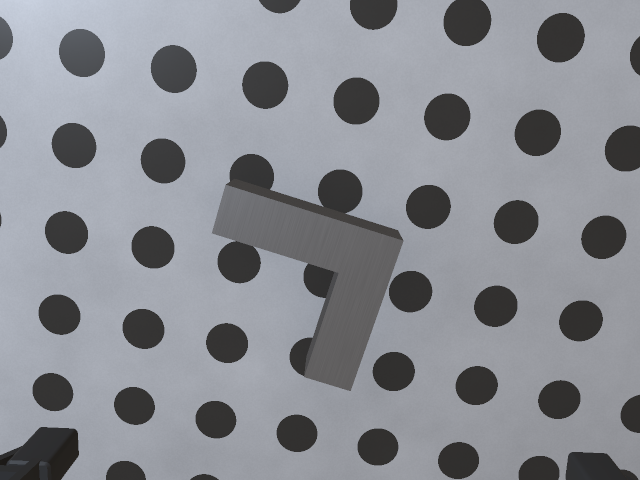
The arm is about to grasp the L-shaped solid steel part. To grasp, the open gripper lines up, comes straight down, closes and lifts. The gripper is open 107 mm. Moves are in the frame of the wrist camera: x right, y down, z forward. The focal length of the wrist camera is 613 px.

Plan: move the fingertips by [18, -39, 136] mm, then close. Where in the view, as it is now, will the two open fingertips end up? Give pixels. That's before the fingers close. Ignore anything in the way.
[240, 252] and [482, 262]

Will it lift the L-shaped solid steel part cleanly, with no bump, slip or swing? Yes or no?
Yes

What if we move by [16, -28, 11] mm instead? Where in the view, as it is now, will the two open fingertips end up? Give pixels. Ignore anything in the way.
[164, 309] and [616, 328]
